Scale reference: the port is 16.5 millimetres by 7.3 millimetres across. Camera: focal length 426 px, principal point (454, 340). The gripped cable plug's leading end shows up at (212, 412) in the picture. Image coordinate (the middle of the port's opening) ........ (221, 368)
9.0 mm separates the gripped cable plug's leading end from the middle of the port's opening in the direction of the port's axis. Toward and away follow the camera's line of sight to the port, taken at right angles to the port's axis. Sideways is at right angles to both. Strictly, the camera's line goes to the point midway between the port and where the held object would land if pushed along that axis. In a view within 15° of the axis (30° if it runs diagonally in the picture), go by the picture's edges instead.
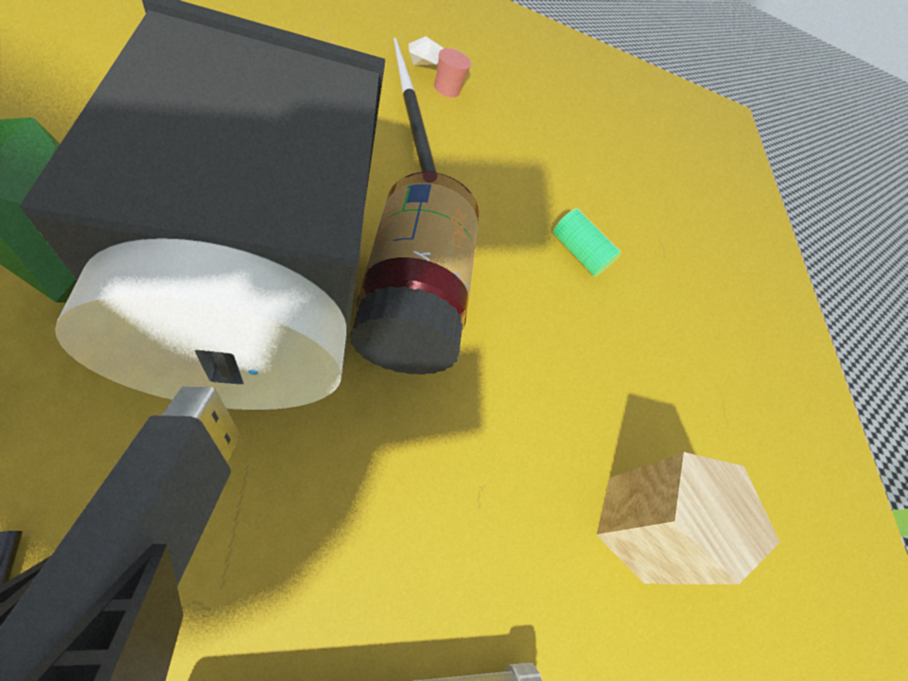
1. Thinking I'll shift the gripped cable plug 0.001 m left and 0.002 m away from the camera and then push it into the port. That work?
Not yet. That move goes the wrong way. Tilt the gripped cable plug's rear end 12° right and 15° away from the camera, pivoting on its tip. Twist it 16° clockwise, as seen from its rear end. Move the gripped cable plug 0.001 m left and 0.002 m toward the camera. Then guide it straight in.
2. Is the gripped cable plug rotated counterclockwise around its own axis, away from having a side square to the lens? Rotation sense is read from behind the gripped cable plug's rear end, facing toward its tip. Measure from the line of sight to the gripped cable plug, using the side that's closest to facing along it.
Yes
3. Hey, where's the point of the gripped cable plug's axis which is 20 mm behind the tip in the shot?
(160, 502)
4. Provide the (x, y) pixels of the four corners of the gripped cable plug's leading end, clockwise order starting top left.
(180, 385), (215, 386), (242, 436), (210, 435)
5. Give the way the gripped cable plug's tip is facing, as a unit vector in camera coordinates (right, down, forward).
[0.03, -0.66, 0.75]
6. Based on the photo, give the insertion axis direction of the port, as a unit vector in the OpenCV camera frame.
[-0.03, -0.87, 0.49]
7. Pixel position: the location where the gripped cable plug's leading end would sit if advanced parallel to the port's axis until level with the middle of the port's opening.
(223, 373)
